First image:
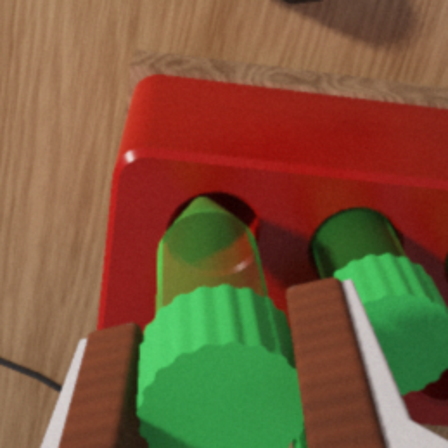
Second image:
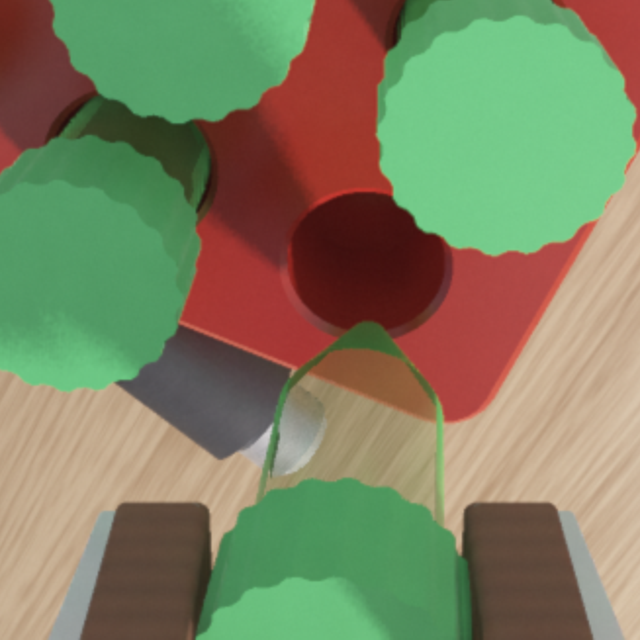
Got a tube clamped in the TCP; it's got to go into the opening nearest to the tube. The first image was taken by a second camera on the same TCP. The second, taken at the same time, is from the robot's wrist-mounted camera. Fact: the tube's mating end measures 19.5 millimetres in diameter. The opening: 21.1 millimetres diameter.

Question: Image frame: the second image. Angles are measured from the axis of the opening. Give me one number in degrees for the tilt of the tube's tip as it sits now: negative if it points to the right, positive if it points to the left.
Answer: -3°
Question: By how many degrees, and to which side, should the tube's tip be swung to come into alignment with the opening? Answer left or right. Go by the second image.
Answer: 3 degrees, left
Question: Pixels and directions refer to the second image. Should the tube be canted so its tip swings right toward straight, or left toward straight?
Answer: Left
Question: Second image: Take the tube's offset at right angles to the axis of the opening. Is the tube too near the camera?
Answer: No
